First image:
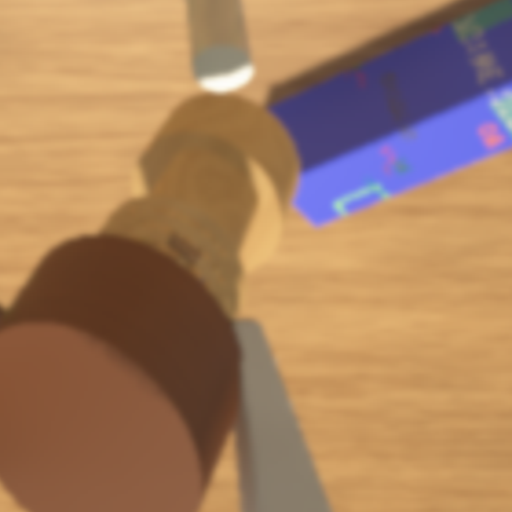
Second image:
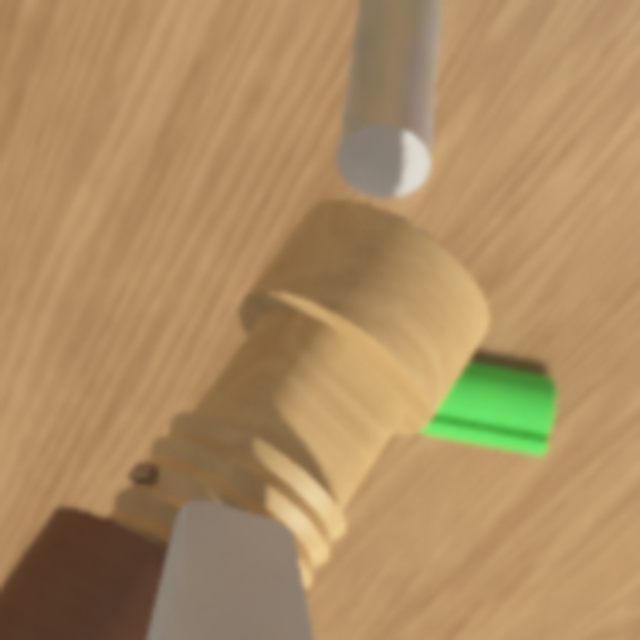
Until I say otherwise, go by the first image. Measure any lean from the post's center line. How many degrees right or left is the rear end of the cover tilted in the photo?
19.9° left.
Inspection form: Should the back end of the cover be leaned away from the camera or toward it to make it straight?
The back end should be leaned 22.1° away from the camera.
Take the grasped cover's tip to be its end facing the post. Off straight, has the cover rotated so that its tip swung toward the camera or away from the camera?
Away from the camera
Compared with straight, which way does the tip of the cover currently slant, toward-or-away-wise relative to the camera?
Away from the camera
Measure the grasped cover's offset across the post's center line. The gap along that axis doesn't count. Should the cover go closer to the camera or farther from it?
Closer
